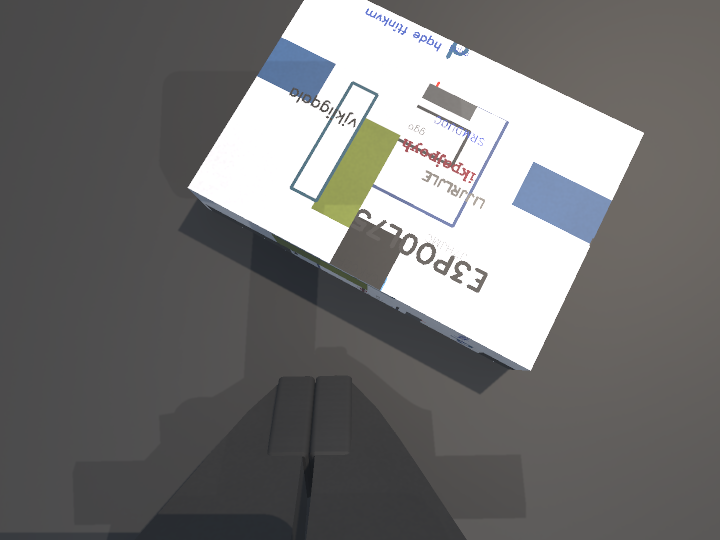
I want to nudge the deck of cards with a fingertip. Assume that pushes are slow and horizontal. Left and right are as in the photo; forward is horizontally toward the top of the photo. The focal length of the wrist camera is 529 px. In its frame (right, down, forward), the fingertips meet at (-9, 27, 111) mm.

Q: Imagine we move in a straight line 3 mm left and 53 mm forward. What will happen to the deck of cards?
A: It slides, and turns clockwise by about 30° (seen from above).

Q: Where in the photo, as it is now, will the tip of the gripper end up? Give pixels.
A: (305, 158)

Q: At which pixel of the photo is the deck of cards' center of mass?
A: (413, 173)

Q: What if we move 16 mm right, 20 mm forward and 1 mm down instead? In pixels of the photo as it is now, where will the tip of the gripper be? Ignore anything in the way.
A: (391, 303)

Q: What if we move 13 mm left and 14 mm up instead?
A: (241, 402)

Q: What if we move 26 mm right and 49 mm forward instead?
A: (434, 175)
